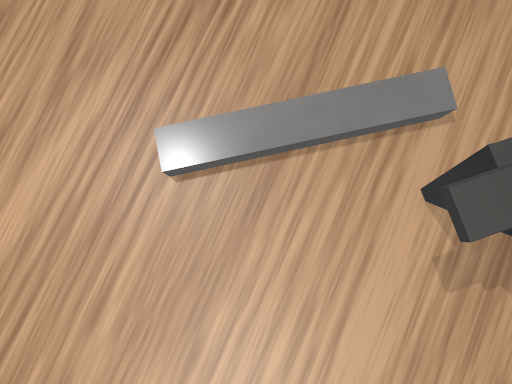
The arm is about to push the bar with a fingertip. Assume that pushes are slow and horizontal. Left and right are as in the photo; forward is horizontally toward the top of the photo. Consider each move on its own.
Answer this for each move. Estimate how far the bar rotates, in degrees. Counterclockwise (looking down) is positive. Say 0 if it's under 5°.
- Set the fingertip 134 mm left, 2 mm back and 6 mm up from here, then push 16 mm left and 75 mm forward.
-31
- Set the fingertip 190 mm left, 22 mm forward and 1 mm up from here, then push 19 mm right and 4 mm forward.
0
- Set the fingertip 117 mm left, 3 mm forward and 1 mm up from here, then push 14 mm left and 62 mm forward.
-28
